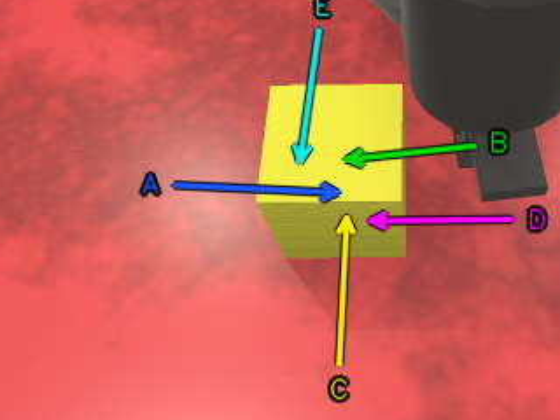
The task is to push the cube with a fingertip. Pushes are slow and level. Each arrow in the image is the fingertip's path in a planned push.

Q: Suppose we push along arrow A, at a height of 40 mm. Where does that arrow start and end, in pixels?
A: From (175, 185) to (336, 192)

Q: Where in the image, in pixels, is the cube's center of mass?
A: (341, 174)

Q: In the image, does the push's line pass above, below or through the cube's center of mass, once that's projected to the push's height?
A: Below it

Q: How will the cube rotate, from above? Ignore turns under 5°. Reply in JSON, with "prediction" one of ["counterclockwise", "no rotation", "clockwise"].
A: {"prediction": "counterclockwise"}
